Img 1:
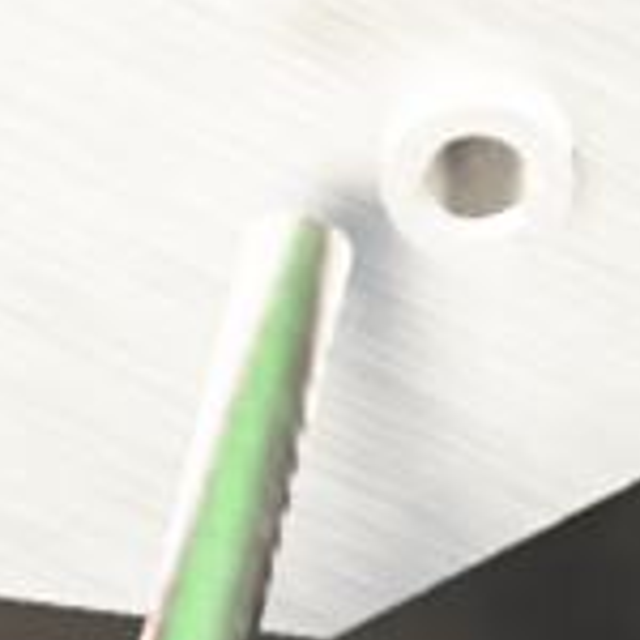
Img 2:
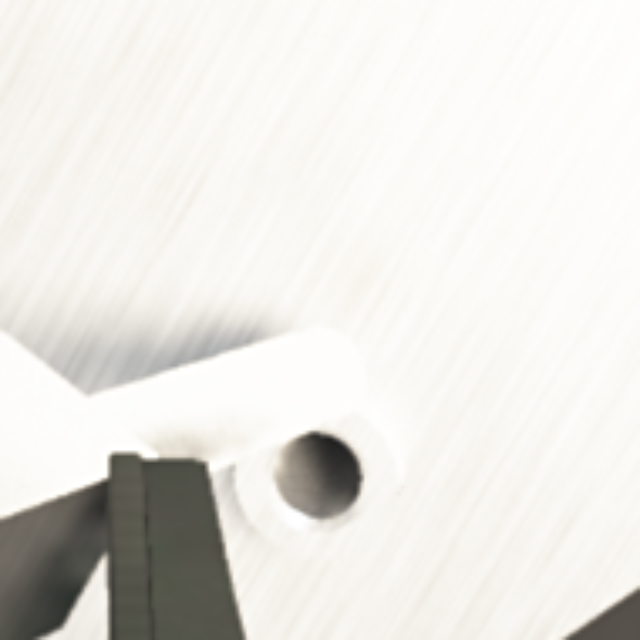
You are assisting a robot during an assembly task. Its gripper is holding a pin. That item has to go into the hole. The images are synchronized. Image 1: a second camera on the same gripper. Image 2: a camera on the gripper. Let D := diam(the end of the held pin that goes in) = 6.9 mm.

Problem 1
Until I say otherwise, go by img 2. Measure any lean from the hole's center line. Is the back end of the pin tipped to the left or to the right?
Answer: left
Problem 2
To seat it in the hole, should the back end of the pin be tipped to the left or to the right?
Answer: right
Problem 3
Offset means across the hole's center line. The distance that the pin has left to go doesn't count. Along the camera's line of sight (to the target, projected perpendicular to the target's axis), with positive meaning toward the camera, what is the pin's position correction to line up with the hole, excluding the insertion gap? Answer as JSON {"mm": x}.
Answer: {"mm": -11.1}
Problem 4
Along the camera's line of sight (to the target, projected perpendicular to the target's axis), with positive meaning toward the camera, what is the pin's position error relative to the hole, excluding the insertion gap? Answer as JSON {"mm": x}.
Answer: {"mm": 11.1}
